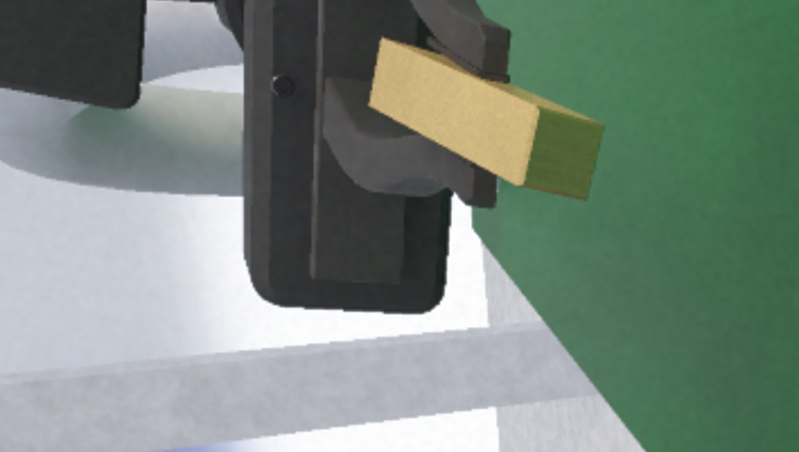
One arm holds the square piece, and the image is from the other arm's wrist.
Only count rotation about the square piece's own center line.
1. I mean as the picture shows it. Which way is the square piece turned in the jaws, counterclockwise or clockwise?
clockwise

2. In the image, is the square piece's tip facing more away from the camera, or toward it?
toward
